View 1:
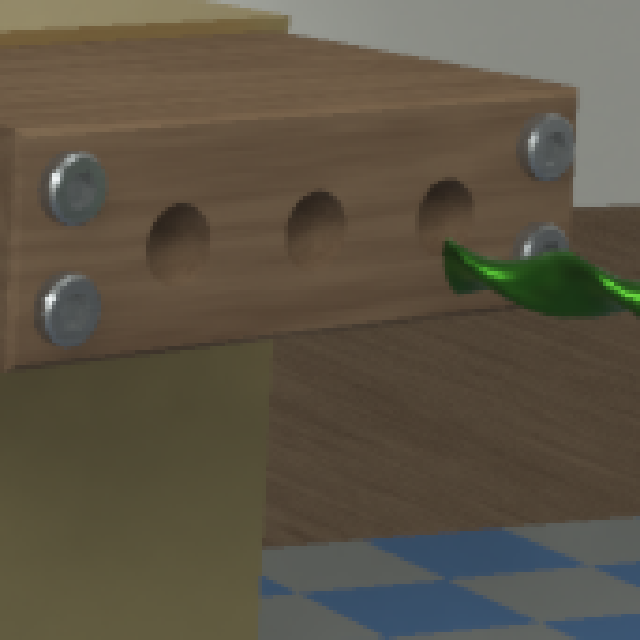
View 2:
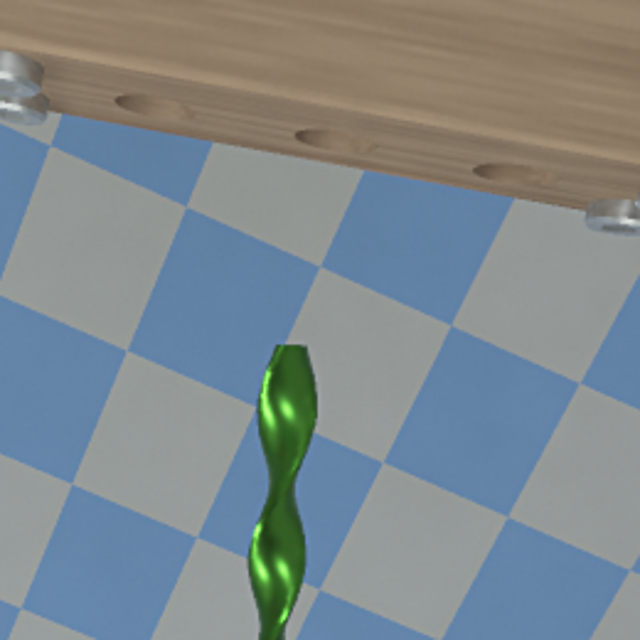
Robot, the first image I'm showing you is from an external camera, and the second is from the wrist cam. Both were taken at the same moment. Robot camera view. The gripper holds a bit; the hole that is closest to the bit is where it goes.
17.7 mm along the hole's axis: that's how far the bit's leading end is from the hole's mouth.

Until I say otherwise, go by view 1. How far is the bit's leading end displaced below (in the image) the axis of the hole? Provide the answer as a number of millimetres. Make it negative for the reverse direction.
0.2

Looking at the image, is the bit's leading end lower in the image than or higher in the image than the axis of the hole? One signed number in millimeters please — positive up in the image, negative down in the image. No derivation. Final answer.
-0.2

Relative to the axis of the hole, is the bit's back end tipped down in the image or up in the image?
up

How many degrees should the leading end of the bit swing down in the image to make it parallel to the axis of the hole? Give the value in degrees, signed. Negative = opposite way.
-3

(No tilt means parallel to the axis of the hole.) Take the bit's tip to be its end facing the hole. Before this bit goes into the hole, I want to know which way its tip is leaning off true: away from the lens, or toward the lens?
Toward the lens

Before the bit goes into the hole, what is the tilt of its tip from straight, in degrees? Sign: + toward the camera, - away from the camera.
+9°
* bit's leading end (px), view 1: (453, 266)
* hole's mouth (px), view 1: (315, 231)
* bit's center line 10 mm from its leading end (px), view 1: (546, 281)
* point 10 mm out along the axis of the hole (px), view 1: (391, 249)
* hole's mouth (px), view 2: (335, 141)
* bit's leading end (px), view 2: (291, 345)
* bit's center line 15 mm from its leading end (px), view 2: (280, 505)
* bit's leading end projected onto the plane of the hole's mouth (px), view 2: (338, 142)
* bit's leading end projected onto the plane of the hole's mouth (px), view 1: (318, 234)
